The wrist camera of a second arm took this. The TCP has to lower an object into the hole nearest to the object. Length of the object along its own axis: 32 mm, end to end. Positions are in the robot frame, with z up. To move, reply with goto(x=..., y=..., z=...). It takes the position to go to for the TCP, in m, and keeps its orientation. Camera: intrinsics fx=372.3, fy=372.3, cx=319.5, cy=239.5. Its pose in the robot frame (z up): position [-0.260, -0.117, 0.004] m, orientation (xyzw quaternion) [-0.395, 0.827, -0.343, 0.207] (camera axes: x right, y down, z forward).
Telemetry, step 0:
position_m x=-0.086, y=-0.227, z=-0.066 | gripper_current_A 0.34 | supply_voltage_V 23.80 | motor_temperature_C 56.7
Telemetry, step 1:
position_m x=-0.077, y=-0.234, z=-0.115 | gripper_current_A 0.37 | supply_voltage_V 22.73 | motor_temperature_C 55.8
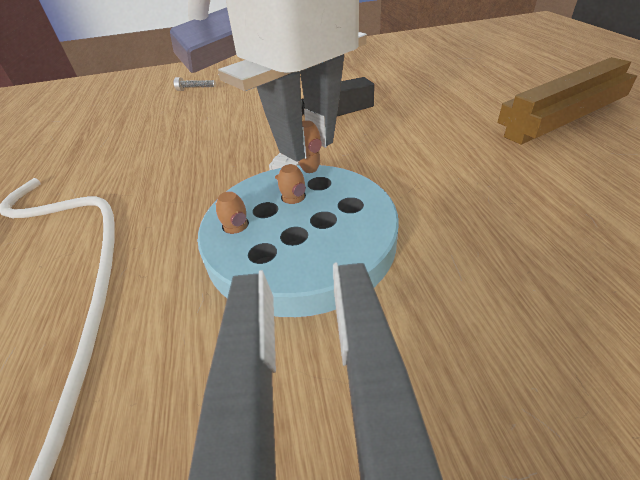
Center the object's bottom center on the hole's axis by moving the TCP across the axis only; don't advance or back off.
goto(x=-0.085, y=-0.235, z=-0.115)
